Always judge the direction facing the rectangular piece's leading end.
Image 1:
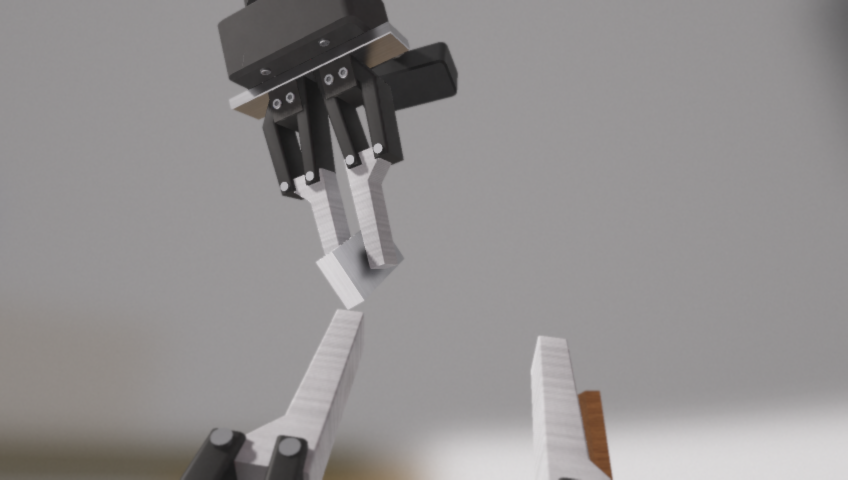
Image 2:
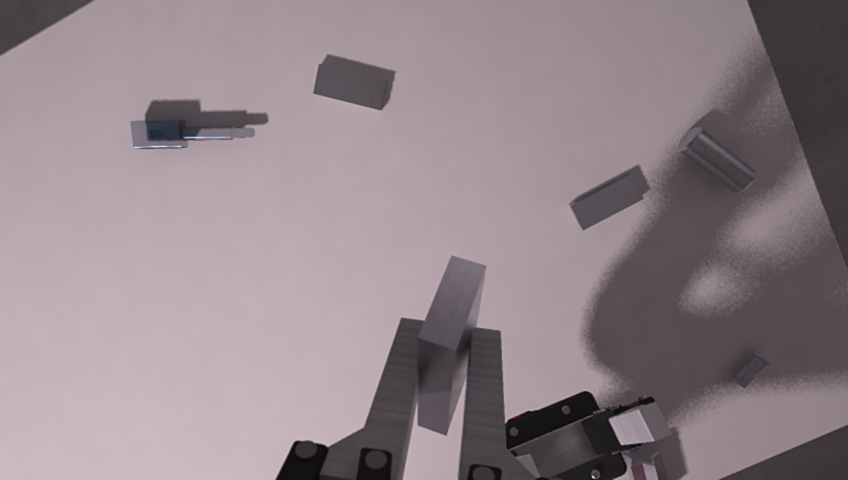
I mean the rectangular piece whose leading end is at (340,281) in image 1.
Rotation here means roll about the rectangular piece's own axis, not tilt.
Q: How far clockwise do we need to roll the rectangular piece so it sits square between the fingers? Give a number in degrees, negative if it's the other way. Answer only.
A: 12
